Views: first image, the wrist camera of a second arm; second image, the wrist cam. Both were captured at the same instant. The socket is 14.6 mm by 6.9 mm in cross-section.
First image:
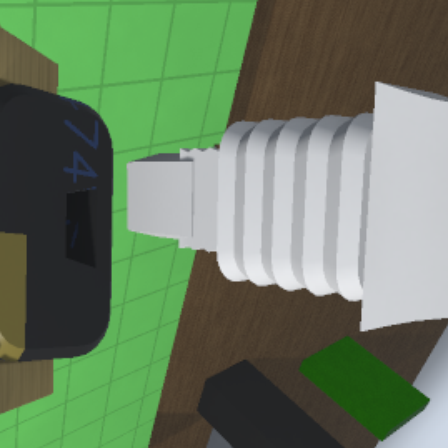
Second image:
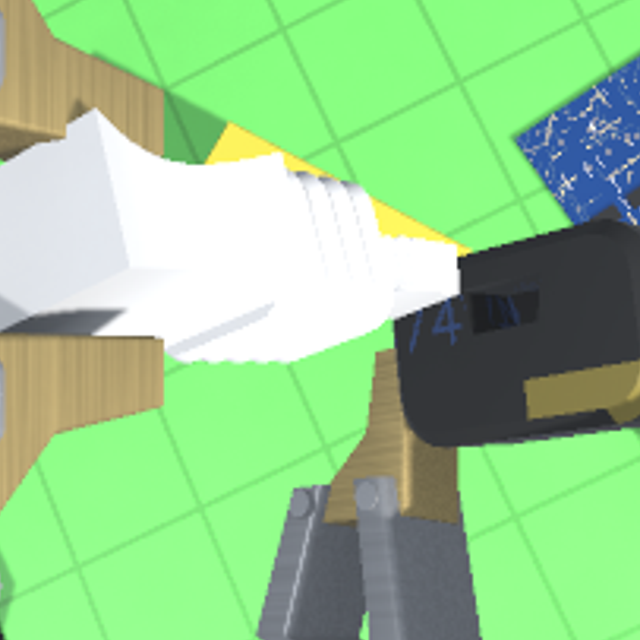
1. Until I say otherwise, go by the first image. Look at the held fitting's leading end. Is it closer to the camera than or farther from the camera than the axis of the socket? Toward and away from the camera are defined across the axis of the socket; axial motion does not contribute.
farther
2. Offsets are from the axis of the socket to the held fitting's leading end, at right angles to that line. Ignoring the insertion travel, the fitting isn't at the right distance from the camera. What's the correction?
Bring it closer to the camera.
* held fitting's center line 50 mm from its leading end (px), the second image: (176, 259)
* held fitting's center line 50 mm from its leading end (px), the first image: (434, 210)
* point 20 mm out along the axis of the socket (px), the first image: (162, 218)
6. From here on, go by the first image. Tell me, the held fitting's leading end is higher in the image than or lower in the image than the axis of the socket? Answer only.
higher
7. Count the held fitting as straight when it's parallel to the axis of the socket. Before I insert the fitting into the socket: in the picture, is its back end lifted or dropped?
Dropped
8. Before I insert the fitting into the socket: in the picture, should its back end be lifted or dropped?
Lifted
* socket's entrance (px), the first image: (81, 226)
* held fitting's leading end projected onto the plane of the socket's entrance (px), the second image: (474, 290)
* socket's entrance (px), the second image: (502, 304)
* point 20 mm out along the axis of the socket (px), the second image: (414, 295)
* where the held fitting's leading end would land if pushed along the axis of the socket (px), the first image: (95, 202)
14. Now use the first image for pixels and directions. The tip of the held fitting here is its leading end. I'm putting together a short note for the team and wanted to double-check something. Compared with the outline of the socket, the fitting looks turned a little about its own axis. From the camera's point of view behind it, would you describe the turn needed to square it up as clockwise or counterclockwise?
Clockwise
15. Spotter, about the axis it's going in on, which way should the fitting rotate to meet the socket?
Clockwise
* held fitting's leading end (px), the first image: (141, 195)
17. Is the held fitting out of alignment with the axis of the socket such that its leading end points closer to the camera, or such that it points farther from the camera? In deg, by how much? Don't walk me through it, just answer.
farther, 4°
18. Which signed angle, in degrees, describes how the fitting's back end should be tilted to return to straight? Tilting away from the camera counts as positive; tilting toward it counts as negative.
+4°
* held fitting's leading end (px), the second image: (422, 284)
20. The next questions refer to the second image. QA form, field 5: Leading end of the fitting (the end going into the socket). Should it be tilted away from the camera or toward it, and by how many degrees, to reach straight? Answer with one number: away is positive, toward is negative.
-8°
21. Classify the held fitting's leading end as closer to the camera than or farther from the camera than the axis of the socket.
farther
